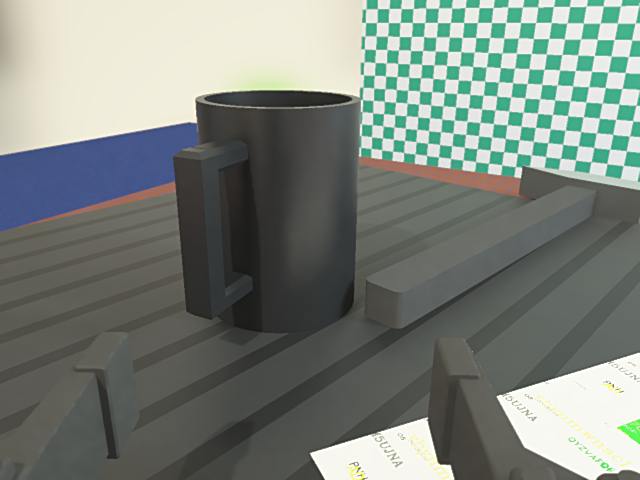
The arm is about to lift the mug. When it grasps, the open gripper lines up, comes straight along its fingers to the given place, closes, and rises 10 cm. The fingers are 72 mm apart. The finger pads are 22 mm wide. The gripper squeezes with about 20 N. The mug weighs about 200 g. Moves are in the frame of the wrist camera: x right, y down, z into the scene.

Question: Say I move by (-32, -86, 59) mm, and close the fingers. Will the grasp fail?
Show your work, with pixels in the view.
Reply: Open fingertips: (100, 91) and (305, 93)
Their height above the table: 100 mm
Way in: clear.
Between the pads: nothing. They close 6 mm short of it.
Answer: Yes

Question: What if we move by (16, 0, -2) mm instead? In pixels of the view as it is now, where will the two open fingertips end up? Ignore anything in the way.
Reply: (198, 377) and (498, 383)
